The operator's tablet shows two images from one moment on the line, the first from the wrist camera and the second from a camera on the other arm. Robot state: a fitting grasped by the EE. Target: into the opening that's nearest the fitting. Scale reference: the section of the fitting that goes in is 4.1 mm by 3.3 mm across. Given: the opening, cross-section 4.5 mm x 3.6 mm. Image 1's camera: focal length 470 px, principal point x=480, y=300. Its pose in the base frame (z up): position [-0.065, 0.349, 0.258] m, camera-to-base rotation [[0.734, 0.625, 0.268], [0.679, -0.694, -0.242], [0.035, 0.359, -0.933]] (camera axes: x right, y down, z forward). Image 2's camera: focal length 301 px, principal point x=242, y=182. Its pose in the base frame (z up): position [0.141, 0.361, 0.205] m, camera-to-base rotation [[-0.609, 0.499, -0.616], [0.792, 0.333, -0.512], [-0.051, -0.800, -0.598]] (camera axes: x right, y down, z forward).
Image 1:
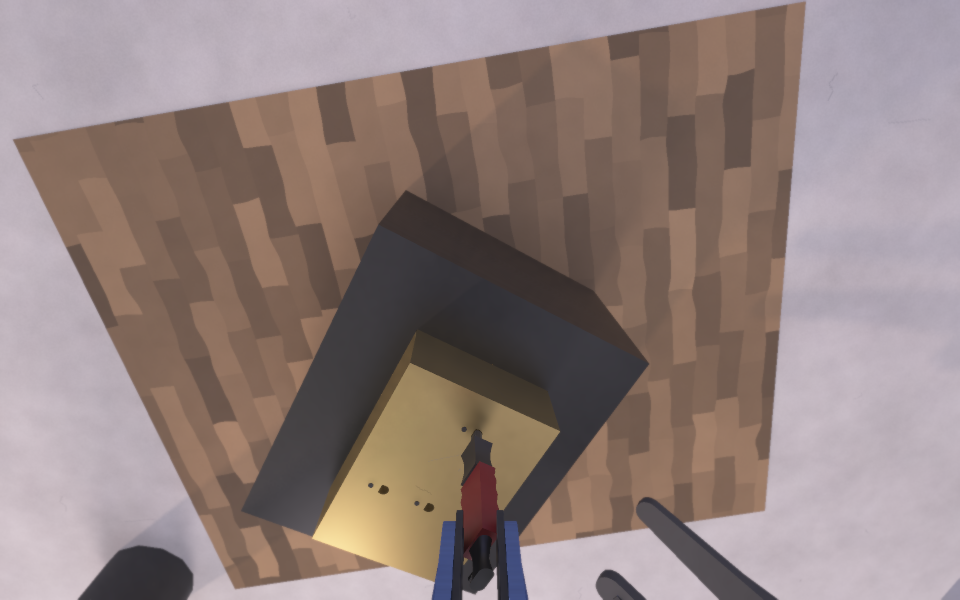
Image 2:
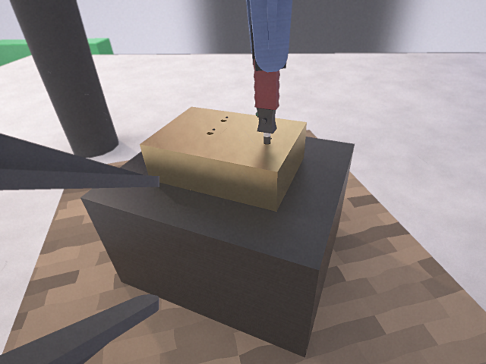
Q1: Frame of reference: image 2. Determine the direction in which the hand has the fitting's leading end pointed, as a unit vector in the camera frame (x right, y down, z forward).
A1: [0.05, 0.80, 0.60]
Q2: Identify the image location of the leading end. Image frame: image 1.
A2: x=476, y=434
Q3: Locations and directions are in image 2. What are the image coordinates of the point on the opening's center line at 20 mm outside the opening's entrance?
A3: x=267, y=111
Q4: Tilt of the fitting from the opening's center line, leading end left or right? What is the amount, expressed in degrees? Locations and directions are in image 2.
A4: 0°
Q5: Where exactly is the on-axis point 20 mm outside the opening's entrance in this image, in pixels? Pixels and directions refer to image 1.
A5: x=477, y=472
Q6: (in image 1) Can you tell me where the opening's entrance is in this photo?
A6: x=476, y=434
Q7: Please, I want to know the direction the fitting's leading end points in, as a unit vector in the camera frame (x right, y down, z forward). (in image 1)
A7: [-0.03, -0.36, 0.93]
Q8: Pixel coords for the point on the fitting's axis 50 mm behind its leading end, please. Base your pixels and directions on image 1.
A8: x=480, y=552
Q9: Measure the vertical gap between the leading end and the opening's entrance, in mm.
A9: 0.2 mm
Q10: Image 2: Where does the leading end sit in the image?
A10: x=267, y=142
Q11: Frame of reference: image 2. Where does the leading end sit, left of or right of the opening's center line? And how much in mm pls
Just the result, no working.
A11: left, 0.1 mm
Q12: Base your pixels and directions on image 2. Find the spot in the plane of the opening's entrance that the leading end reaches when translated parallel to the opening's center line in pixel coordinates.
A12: x=267, y=142
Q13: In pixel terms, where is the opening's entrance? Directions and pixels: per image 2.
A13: x=267, y=142
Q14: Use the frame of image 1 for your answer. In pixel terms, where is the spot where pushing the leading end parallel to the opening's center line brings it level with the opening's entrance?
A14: x=476, y=434
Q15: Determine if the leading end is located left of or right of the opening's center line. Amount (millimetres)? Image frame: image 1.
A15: 0.0 mm
